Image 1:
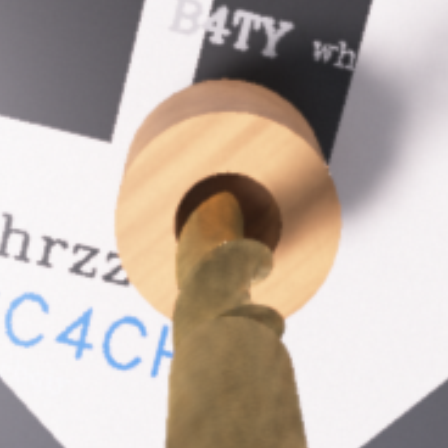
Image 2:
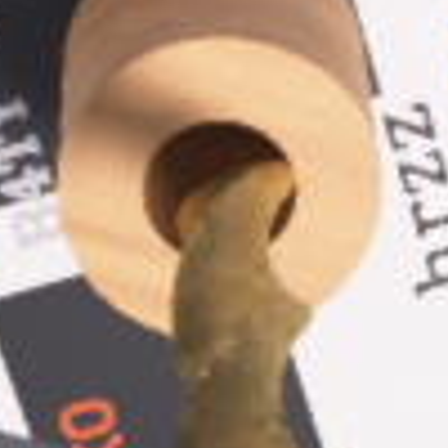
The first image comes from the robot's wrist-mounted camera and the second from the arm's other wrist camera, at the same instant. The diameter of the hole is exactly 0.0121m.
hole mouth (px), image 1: [227, 225]
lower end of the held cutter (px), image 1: [222, 237]
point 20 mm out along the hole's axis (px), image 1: [231, 266]
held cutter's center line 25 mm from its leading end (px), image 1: [226, 291]
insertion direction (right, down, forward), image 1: [-0.02, -0.27, 0.96]
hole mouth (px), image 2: [219, 192]
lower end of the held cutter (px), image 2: [235, 199]
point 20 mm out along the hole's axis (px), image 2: [225, 298]
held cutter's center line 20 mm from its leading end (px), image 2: [241, 307]
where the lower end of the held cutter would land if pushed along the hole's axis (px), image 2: [234, 192]
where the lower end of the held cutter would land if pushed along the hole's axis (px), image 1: [222, 234]

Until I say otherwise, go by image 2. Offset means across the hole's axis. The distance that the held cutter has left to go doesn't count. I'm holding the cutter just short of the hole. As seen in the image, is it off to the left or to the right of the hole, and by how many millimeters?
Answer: To the right, 1 mm
